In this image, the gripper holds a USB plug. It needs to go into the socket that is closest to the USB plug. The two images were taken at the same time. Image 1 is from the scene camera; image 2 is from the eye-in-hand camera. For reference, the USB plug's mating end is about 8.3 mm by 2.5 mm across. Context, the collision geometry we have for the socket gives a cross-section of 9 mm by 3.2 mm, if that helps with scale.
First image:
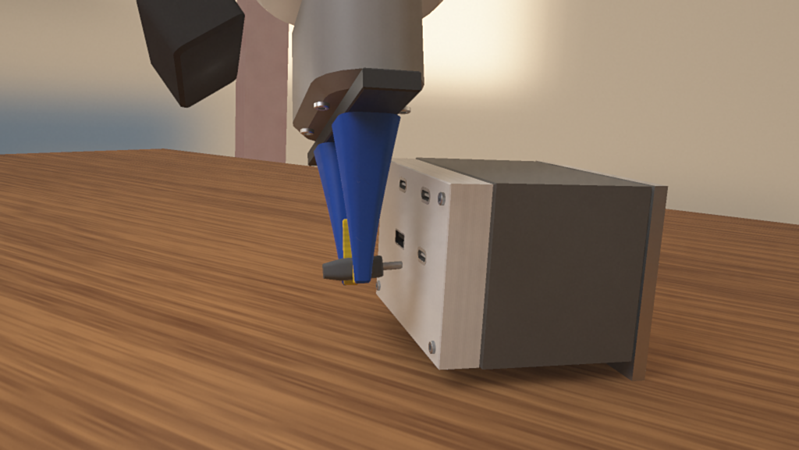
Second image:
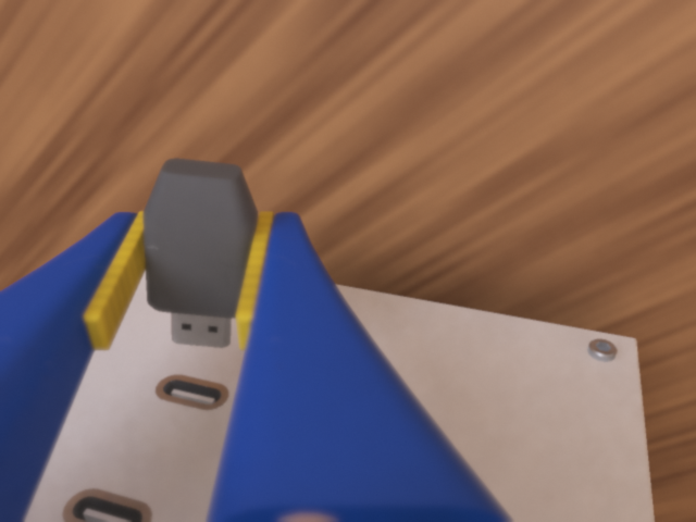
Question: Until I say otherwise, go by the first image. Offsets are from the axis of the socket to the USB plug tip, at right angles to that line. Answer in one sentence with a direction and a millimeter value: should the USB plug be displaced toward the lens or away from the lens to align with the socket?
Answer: It should be displaced 1.5 mm toward the lens.
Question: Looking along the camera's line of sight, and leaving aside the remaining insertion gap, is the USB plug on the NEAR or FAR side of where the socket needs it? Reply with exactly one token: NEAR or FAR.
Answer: FAR
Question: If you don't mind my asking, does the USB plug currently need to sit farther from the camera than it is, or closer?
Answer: closer
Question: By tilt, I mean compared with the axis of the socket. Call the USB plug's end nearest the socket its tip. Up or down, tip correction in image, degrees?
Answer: Down 4°
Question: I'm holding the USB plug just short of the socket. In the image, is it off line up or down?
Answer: down
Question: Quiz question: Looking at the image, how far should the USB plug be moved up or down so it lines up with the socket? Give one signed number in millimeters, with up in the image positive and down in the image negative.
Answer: +3.1 mm
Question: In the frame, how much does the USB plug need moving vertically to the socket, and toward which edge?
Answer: 3.1 mm, toward the top edge
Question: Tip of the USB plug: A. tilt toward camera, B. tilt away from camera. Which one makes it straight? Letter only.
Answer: B
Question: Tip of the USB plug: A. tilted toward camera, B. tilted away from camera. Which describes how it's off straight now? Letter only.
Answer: A
